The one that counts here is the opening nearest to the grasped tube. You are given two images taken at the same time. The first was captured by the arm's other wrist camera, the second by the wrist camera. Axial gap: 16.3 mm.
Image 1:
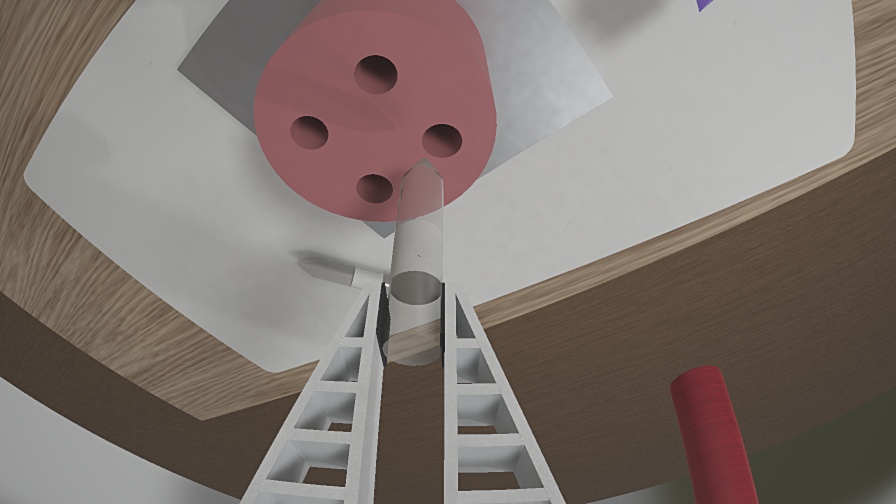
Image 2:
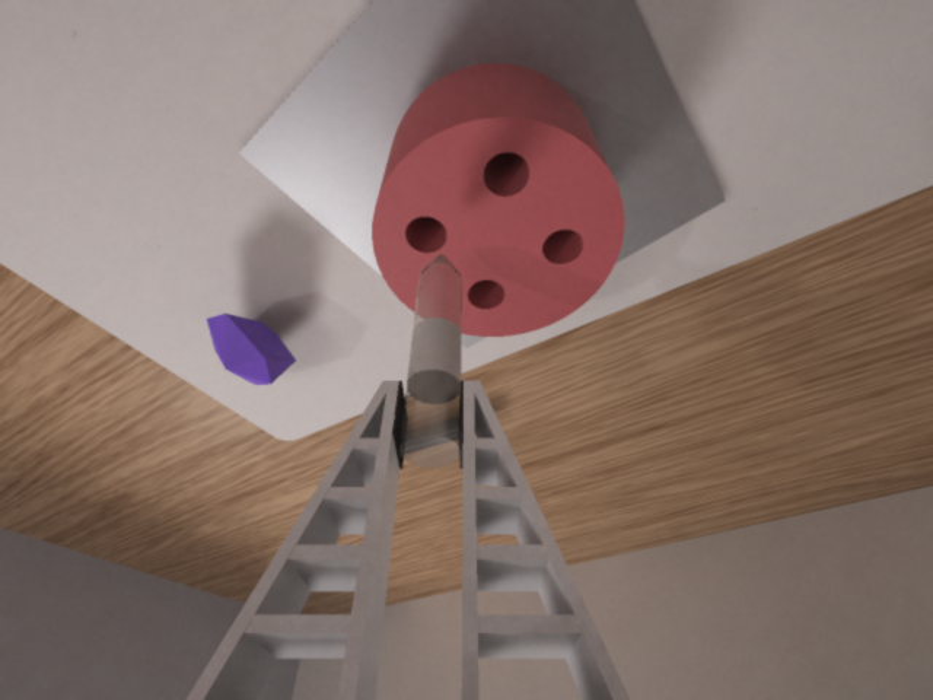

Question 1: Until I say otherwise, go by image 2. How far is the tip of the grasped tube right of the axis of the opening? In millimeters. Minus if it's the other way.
7.1
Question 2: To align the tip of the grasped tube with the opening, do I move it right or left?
Left
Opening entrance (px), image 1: [442, 141]
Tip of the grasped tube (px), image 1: [423, 162]
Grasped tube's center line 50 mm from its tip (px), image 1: [417, 251]
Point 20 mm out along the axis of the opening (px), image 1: [441, 167]
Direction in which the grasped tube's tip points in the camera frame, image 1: [0.00, -0.72, 0.70]
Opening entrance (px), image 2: [426, 235]
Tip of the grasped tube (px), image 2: [441, 258]
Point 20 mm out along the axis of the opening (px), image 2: [423, 263]
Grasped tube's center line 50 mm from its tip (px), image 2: [436, 349]
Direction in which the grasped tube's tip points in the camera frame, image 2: [0.00, -0.72, 0.70]
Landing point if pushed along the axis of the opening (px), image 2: [443, 235]
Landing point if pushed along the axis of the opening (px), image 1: [425, 140]
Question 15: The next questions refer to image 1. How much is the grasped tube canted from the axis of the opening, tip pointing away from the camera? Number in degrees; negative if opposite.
0
